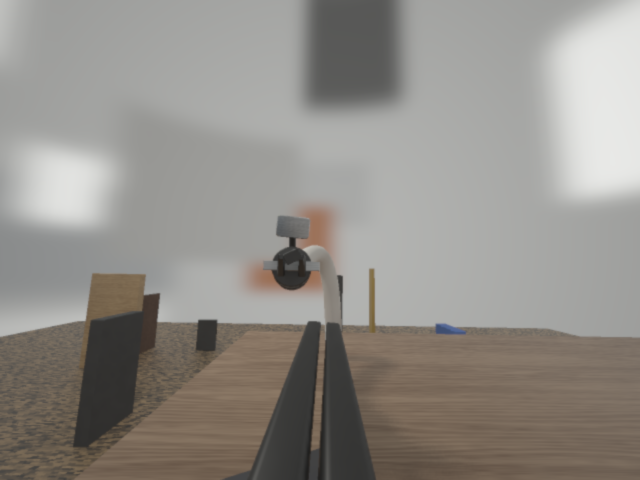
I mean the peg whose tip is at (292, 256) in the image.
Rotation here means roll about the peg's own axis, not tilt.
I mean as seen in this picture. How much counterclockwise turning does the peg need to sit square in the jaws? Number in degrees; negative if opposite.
-27
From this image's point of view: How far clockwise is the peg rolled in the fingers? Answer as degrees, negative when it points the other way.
-27
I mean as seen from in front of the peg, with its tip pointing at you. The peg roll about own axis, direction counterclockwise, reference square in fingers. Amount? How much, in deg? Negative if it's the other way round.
27
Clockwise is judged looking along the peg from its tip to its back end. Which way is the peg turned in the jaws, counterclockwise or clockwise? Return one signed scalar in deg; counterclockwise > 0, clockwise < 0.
27
